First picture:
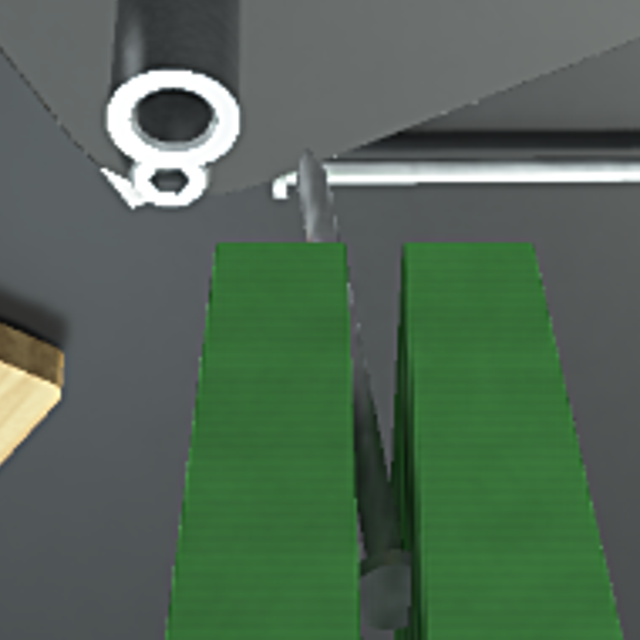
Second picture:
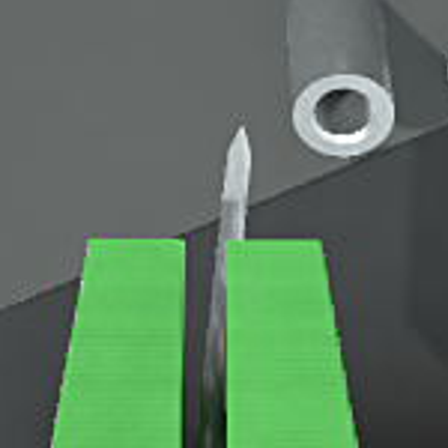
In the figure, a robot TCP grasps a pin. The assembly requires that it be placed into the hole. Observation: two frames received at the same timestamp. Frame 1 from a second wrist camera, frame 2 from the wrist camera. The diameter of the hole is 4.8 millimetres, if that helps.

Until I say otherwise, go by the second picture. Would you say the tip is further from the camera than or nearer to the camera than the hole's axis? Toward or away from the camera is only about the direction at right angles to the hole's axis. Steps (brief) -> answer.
The second picture: tip at (242, 127), hole at (343, 115)
The first picture: tip at (306, 150), hole at (173, 120)
Let g be the gap along the axis, d the offset away from the second picture's camera, and s the offset to the right in the second picture
s ≈ -8.4 mm
In the second picture it looks 0.3 mm out along the axis: 0.62 g + 0.78 d + 0.03 s = 0.3
In the first picture it looks 1.5 mm out along the axis: 0.68 g - 0.73 d + 0.09 s = 1.5
Solving: g = 2.2 mm, d = -1.0 mm
Answer: Nearer
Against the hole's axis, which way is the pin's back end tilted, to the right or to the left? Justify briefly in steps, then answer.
Tip at (242, 127)
20 mm back along its center line: (220, 336)
If it were straight, that would be at (246, 305)
The difference has a component of 28.6 px to the left
At about 13.69 px/mm, that's 28.6 / 13.69 = 2.1 mm
Its back end leans asin(2.1 / 20) = 6° that way, so its tip points to the right
Answer: Left
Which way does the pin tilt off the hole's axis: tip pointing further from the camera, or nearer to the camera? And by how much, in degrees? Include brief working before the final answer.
If it were straight, the pin would be seen about 39° from end-on
It's seen about 48° from end-on
Its back end leans 48 - 39 = 9° further from the camera, so its tip points nearer to the camera
Answer: Nearer, 9 deg
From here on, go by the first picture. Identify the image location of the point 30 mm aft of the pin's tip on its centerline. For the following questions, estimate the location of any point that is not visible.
(369, 475)
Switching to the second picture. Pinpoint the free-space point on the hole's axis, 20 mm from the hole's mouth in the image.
(360, 289)
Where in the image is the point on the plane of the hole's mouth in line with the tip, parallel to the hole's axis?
(241, 109)
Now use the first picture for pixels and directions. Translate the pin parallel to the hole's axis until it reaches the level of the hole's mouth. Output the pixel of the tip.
(306, 126)
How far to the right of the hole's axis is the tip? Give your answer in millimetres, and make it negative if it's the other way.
8.4
